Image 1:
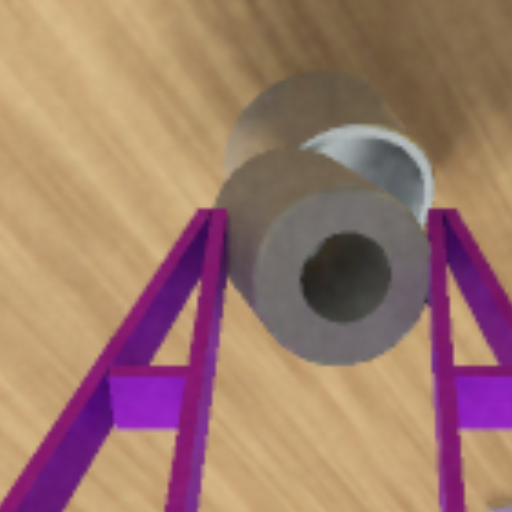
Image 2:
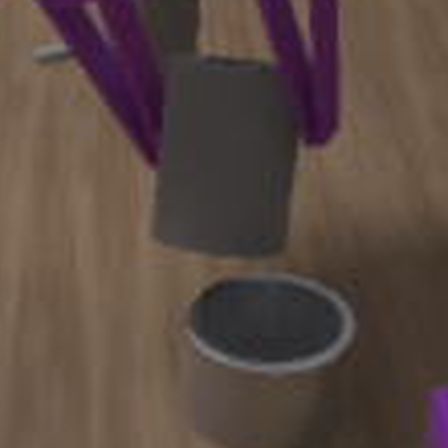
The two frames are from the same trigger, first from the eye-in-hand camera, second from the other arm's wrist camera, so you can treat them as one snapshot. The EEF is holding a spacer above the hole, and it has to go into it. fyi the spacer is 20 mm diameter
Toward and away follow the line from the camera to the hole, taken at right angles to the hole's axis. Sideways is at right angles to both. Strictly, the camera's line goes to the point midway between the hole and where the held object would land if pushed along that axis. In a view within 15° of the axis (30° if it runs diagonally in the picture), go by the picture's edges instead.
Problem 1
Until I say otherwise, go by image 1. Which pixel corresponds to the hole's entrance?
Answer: (349, 209)
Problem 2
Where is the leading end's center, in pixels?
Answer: (289, 226)
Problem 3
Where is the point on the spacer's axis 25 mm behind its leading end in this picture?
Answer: (341, 273)
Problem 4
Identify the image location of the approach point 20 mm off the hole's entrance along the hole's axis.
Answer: (406, 293)
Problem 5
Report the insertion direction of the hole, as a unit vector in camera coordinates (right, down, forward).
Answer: [-0.36, -0.52, 0.78]
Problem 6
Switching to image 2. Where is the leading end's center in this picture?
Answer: (217, 242)
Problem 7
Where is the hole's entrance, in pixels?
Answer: (270, 318)
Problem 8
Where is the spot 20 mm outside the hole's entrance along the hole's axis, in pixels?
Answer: (278, 200)
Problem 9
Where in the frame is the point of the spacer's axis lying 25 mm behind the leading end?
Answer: (236, 75)
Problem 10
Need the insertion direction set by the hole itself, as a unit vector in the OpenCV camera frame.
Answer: [0.00, 0.79, 0.61]
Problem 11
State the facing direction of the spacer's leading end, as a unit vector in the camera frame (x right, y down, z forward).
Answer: [-0.10, 0.95, 0.29]
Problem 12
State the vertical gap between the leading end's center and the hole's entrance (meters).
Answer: 0.0076 m
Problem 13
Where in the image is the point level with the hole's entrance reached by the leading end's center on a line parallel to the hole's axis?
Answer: (216, 285)
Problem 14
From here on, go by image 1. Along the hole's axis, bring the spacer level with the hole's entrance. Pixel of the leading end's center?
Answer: (270, 195)
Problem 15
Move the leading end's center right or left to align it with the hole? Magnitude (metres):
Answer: right, 0.0076 m
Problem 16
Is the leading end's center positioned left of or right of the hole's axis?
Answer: left
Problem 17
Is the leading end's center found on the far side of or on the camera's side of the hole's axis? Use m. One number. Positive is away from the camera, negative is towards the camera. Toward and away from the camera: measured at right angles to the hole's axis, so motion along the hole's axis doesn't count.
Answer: -0.0088
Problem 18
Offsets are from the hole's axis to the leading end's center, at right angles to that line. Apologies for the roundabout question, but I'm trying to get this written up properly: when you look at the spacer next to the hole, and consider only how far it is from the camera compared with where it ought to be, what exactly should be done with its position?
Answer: Move it farther from the camera
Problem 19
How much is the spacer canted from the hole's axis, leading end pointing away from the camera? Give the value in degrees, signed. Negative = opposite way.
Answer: 21
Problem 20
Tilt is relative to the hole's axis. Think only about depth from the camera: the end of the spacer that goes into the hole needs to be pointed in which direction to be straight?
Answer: Toward the camera
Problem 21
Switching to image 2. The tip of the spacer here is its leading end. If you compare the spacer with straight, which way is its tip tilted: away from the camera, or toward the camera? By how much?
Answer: Toward the camera, 21 degrees
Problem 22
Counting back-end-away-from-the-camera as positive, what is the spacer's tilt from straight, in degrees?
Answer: 21 degrees
